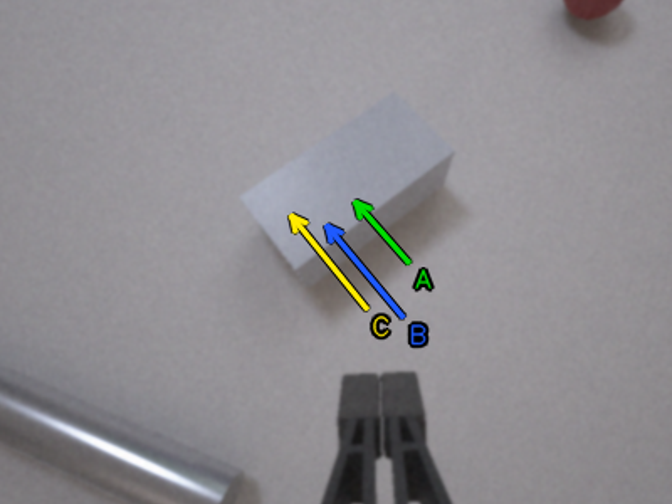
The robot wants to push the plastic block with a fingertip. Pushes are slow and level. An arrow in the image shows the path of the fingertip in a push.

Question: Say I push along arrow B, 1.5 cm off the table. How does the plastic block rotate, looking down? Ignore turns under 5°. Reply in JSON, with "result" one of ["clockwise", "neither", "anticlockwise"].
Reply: {"result": "clockwise"}
